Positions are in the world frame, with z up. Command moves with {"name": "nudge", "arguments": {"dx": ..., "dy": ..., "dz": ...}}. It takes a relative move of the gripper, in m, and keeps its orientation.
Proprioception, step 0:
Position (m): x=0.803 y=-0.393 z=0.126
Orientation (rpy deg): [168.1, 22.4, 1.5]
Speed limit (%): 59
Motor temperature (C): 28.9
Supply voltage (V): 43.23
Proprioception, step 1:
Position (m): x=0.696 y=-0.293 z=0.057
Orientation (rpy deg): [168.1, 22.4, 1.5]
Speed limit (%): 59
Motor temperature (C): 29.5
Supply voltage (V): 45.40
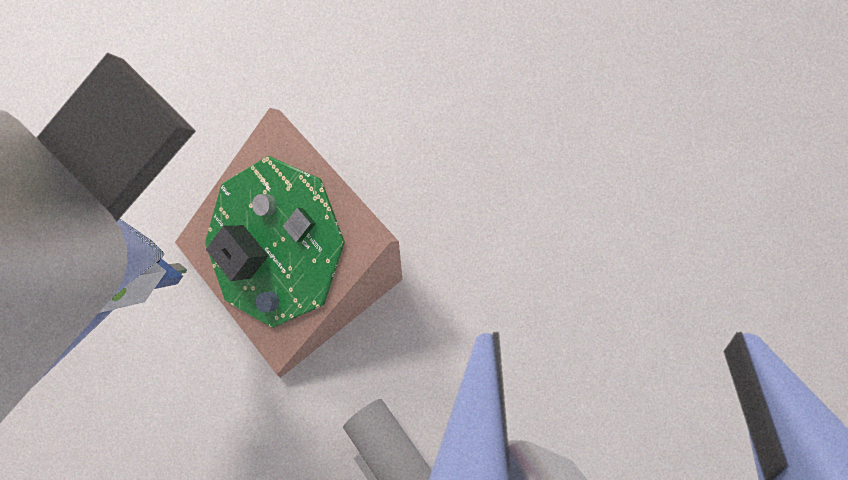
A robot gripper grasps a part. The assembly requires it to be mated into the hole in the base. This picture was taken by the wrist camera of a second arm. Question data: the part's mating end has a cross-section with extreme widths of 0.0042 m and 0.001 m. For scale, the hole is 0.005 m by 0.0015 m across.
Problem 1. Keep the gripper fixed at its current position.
{"name": "nudge", "arguments": {"dx": 0.000, "dy": 0.000, "dz": 0.000}}

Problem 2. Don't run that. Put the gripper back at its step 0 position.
{"name": "nudge", "arguments": {"dx": 0.107, "dy": -0.100, "dz": 0.069}}
